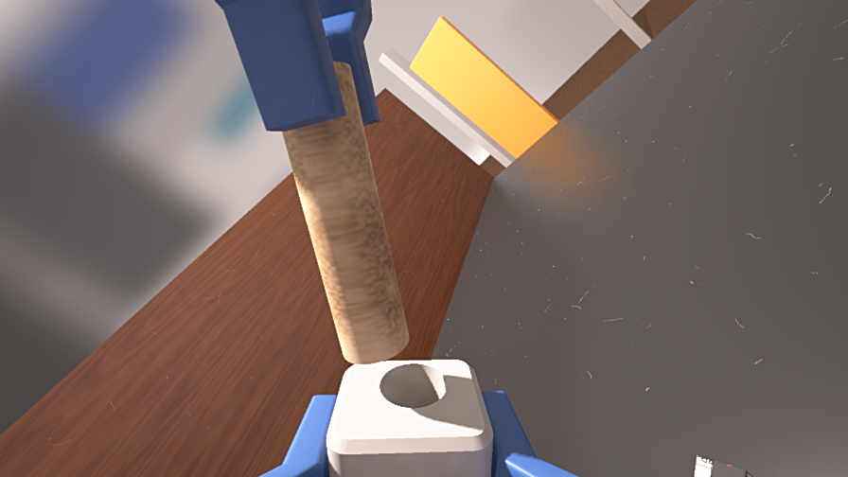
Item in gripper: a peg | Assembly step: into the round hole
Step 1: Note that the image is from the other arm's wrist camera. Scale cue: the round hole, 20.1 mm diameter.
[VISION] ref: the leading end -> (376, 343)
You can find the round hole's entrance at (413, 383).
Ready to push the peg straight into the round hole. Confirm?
No. Tilt the peg's rear end 10.5 deg to the right, pivoting on its leading end. Move the peg 10.5 mm to the right. Then guide it straight in.
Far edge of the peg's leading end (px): (377, 326)
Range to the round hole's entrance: 11.1 cm
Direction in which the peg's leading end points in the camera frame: [0.19, 0.95, 0.24]
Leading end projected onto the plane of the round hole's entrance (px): (378, 385)
